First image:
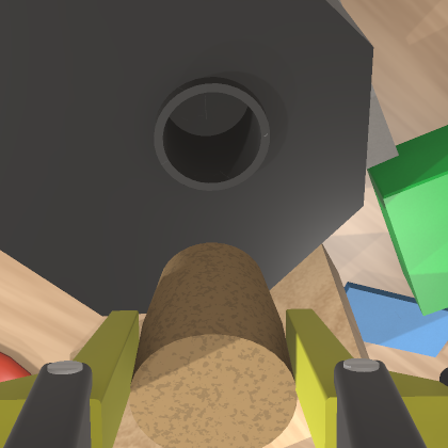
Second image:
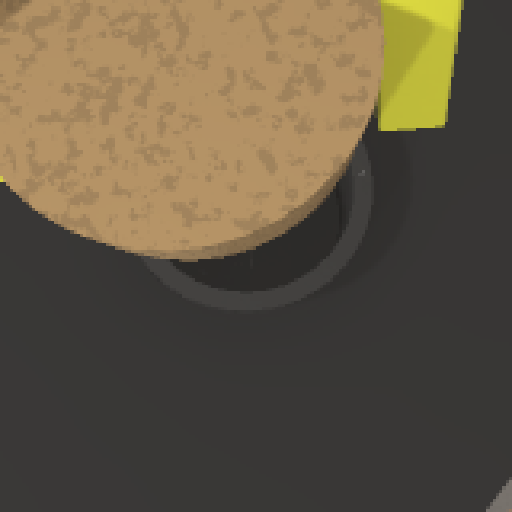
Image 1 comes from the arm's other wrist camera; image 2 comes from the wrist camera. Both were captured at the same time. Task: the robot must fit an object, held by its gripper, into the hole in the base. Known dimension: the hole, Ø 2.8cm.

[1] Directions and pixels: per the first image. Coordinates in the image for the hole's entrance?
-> (212, 139)
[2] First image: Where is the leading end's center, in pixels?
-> (211, 287)
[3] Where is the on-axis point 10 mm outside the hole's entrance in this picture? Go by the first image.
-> (214, 154)
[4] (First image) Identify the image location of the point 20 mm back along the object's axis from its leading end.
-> (212, 348)
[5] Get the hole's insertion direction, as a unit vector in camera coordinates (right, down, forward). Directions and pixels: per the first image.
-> [-0.04, -0.53, 0.85]
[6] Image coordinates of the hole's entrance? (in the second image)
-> (246, 189)
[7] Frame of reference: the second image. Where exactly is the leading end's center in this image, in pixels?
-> (207, 129)
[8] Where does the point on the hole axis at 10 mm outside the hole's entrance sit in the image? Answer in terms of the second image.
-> (246, 179)
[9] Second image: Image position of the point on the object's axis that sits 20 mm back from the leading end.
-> (187, 87)
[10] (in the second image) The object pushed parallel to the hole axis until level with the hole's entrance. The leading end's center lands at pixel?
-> (221, 218)
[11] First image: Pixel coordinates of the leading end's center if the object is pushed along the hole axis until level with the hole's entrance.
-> (199, 150)
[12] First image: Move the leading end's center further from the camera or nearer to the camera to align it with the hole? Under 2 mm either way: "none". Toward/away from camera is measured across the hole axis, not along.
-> Nearer
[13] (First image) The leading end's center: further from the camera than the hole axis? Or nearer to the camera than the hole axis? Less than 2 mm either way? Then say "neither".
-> Further
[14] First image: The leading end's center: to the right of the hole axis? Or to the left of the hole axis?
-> Left
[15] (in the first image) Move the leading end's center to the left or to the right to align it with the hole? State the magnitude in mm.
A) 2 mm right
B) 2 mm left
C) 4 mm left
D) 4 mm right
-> D
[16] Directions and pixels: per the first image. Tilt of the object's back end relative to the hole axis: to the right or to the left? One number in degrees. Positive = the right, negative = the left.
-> -3
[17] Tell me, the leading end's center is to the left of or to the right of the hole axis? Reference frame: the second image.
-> Left
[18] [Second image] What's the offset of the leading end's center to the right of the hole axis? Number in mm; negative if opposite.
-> -3
